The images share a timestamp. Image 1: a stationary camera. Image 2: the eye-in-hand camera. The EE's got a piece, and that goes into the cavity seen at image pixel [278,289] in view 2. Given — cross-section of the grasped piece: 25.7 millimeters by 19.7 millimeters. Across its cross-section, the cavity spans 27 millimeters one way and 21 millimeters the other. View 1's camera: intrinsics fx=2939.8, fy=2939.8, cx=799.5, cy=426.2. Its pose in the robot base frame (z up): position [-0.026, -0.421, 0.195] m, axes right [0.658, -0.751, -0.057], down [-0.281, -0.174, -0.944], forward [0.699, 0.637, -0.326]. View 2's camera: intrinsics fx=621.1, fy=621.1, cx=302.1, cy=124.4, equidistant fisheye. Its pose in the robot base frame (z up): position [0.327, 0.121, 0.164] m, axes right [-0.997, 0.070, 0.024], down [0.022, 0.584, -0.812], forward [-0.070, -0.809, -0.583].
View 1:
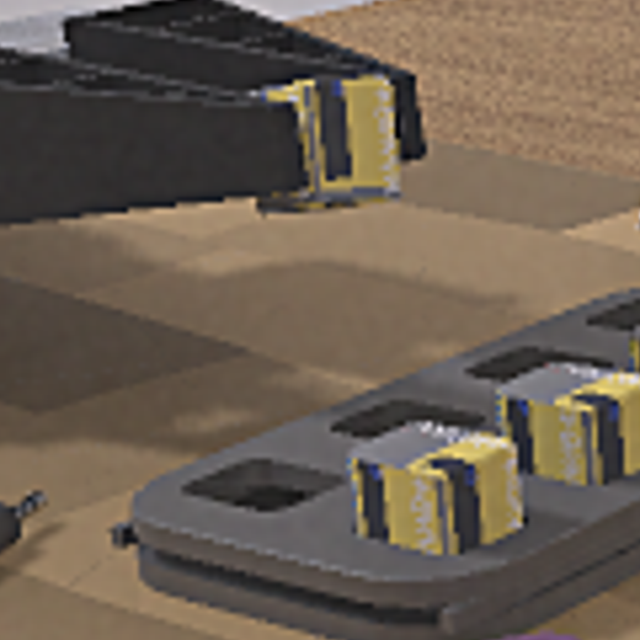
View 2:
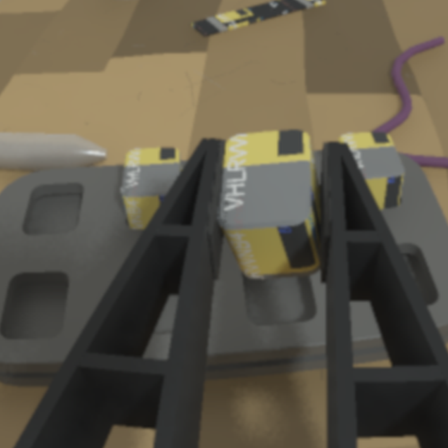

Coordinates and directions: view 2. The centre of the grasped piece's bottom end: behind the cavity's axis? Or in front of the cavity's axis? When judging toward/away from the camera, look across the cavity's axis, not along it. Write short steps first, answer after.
View 2: lower end at (282, 232), cavity at (278, 289)
View 1: lower end at (329, 208), cavity at (408, 423)
Let g be the gap along the axis, d the offset away from view 2's camera, and s the offset to the right in view 2
s ≈ 1.2 mm
In view 2 it looks 13.7 mm out along the axis: 0.63 g + 0.78 d = 13.7
In view 1 it looks 42.8 mm out along the axis: 0.95 g - 0.25 d - 0.19 s = 42.8
Solving: g = 41.2 mm, d = -15.7 mm
Final answer: in front

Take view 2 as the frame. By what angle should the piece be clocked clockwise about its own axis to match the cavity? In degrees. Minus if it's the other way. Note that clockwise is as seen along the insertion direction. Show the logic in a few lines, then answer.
Across its lower end, its midline runs from (246, 235) to (319, 229)
Matched to the cavity, that would run from (246, 240) to (319, 224)
So it's rolled about 9° clockwise
Final answer: -9

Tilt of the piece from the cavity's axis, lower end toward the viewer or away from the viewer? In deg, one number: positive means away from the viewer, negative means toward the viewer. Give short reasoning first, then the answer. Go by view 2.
Lower end at (282, 232)
20 mm back along its center line: (267, 184)
If it were straight, that would be at (283, 169)
The difference has a component of 12.6 px toward the viewer
At about 2.96 px/mm, that's 12.6 / 2.96 = 4.3 mm
Its tail end leans asin(4.3 / 20) = 12° that way, so its lower end points away from the viewer
Final answer: 12
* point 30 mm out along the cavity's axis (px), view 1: (392, 274)
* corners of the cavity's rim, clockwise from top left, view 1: (319, 428), (395, 397), (496, 417), (421, 450)
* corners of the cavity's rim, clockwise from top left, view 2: (240, 259), (305, 253), (319, 320), (248, 327)
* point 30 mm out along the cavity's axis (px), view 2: (278, 219)
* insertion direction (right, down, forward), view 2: [-0.02, 0.81, 0.58]
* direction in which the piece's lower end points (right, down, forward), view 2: [0.14, 0.66, 0.74]
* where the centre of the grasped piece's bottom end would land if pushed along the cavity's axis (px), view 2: (282, 330)
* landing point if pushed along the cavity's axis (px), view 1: (352, 410)

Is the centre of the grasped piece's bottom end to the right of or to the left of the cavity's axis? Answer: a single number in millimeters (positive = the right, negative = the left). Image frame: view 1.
-10.4
